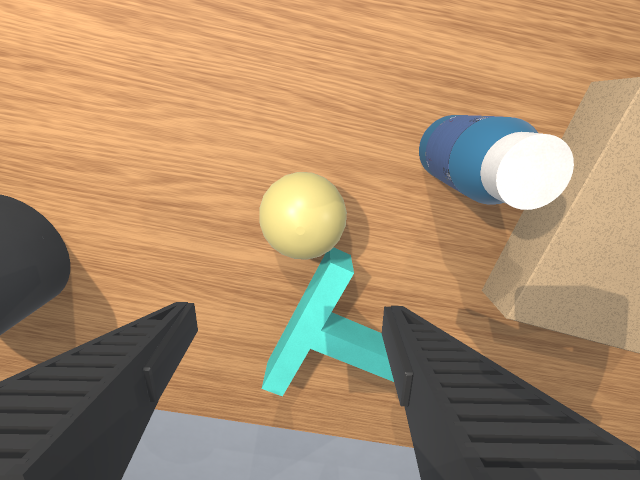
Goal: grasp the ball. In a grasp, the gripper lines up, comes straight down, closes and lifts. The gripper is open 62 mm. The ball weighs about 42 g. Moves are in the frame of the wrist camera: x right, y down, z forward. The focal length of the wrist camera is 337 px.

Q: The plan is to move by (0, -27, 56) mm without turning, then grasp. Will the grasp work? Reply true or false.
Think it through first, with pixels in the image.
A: Open fingertips: (238, 236) and (362, 238)
Their height above the table: 58 mm
Way in: clear.
Between the pads: nothing. They close 7 mm short of it.
Answer: false
